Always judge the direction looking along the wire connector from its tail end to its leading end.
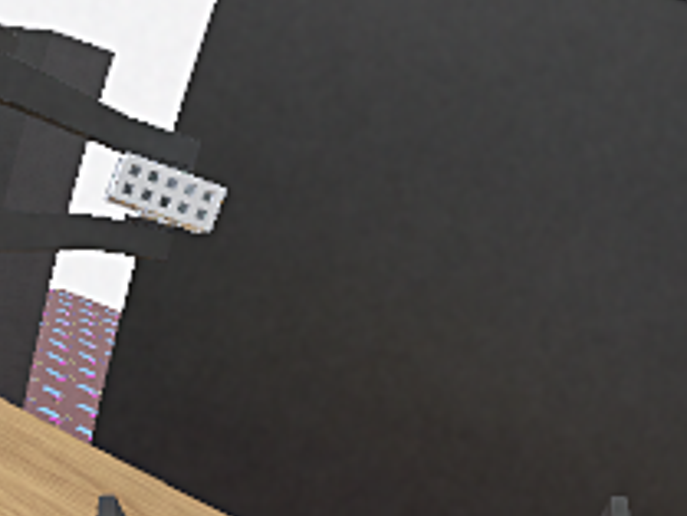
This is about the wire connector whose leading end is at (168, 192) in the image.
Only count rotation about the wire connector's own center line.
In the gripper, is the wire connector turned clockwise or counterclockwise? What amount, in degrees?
Counterclockwise, 4°
